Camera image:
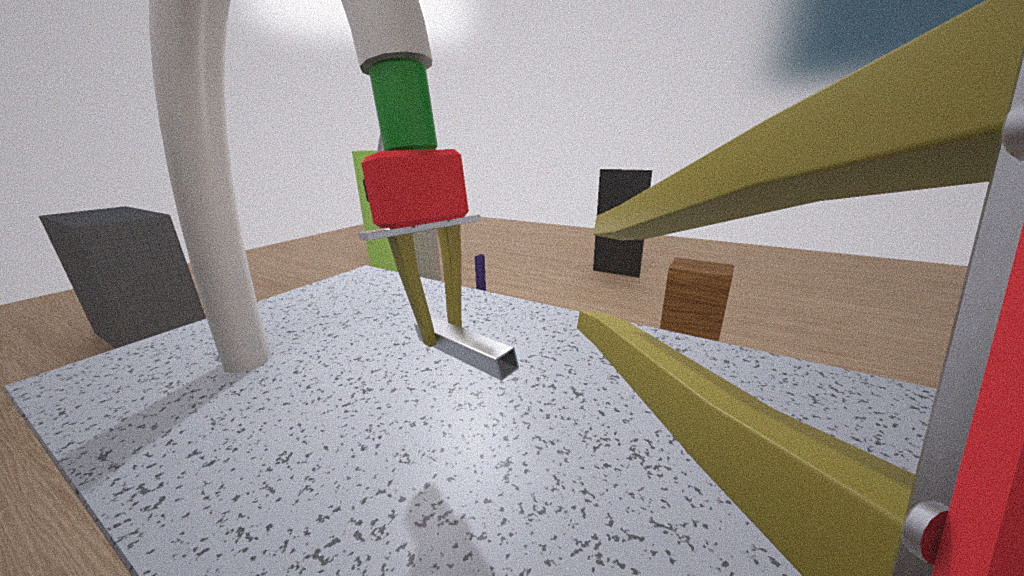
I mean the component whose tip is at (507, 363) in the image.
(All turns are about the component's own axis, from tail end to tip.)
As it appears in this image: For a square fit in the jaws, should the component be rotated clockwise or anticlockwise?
clockwise
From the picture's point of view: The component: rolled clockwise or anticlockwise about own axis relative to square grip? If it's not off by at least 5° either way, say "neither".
anticlockwise
